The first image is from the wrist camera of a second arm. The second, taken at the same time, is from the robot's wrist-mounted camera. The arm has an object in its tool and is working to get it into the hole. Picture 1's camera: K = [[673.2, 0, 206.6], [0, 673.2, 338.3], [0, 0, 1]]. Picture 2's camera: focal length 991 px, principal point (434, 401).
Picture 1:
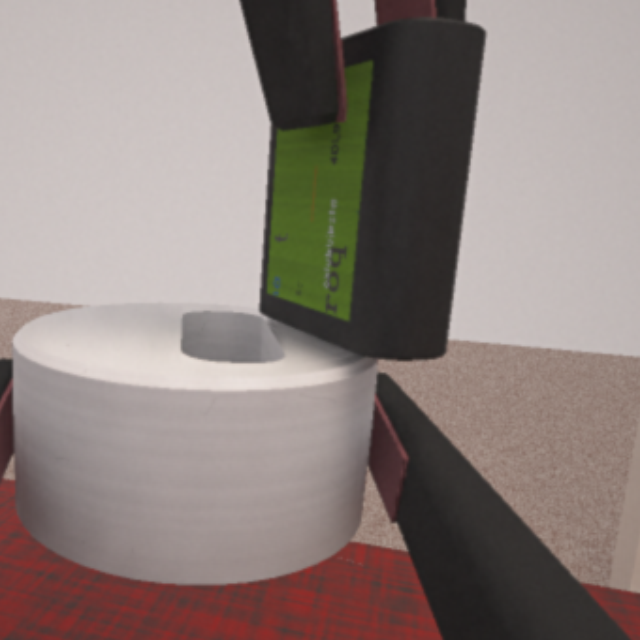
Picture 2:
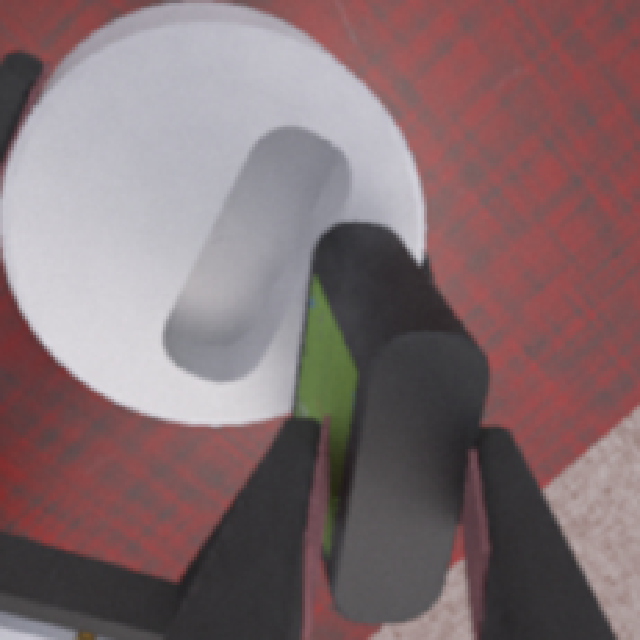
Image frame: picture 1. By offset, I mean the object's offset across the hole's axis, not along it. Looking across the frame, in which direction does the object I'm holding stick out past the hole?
To the right.
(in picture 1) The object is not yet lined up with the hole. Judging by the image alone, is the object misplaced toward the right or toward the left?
Toward the right
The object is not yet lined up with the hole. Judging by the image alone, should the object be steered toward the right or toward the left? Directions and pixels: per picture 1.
Toward the left
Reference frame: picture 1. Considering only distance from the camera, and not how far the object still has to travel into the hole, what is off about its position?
It is too close to the camera
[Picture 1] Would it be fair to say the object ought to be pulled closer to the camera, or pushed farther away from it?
pushed
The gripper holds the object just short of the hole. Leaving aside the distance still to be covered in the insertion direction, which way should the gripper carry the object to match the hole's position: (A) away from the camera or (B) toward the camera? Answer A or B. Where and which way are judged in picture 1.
A
